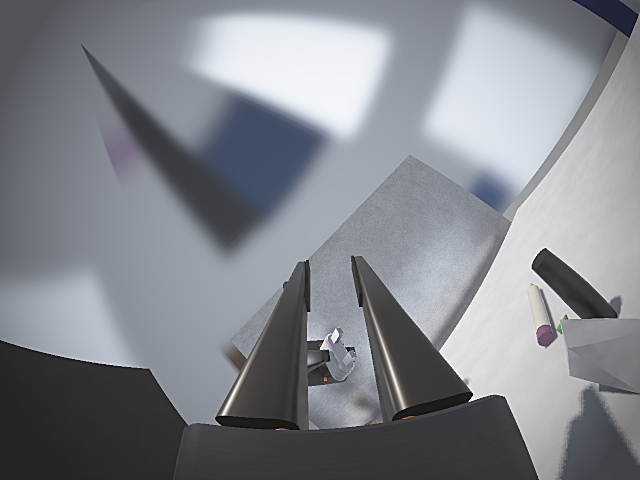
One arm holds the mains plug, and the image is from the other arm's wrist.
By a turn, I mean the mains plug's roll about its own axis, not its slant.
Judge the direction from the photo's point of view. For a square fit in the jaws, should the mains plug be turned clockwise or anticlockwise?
Clockwise

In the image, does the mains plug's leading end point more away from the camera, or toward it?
Toward

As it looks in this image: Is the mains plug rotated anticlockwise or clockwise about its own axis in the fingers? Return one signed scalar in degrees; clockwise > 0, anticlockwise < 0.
-13

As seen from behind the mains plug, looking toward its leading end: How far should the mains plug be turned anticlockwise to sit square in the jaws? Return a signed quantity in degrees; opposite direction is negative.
13
